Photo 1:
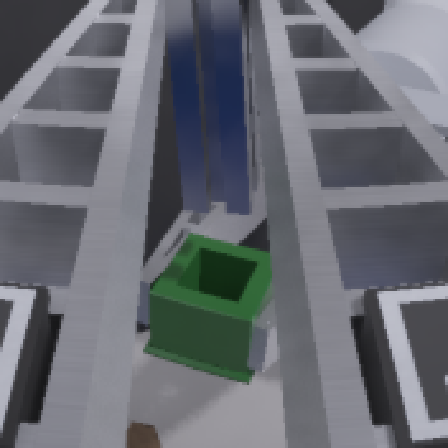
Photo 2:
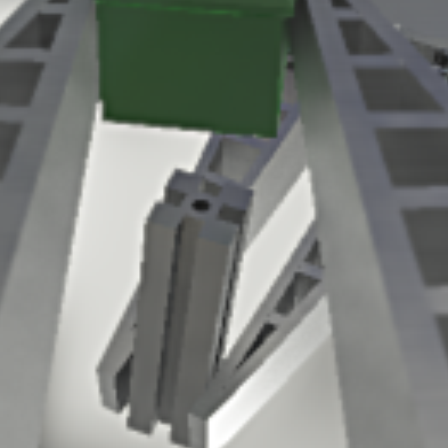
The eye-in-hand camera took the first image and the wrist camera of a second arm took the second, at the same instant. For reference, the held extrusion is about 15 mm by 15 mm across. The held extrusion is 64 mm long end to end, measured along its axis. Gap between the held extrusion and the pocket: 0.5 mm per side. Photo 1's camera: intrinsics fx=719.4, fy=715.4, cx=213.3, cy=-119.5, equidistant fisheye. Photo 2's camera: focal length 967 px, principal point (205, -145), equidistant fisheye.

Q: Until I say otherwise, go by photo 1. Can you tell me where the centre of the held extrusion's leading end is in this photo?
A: (222, 194)

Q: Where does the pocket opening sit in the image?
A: (218, 273)

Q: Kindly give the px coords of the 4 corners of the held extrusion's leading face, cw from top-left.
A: (197, 174), (259, 177), (250, 215), (184, 211)

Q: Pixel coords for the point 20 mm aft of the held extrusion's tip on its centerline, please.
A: (217, 121)

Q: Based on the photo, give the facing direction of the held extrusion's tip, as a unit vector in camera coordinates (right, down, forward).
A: [0.06, 0.98, 0.18]

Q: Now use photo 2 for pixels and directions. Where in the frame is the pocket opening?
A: (201, 82)

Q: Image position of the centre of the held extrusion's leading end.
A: (201, 205)

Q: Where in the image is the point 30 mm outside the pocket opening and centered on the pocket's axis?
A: (201, 221)

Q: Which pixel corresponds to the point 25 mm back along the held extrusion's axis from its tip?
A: (188, 299)

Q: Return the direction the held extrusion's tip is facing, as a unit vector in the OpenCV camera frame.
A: [0.10, -0.92, -0.39]

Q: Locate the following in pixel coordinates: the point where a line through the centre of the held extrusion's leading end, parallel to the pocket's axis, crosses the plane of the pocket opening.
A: (201, 82)

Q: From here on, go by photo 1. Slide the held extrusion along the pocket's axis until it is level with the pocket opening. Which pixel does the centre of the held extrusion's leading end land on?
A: (218, 273)

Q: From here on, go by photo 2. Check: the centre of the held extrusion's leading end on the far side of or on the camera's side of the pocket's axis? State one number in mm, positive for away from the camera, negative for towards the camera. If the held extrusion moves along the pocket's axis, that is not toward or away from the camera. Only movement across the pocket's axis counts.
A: 0

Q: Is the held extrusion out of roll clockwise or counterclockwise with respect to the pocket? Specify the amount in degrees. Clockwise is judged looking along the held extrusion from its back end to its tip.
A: 10° counterclockwise

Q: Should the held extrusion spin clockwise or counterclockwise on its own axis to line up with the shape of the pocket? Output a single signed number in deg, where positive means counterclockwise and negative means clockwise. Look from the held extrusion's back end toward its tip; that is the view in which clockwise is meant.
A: -10

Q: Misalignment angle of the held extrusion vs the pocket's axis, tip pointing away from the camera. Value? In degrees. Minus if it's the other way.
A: -1

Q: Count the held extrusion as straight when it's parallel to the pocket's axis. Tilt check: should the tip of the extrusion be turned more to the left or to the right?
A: left

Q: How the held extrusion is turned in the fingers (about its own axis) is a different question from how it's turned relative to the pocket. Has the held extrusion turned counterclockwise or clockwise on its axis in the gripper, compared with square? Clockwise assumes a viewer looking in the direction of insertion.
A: Clockwise

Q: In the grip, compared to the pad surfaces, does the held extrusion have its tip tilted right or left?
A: Right
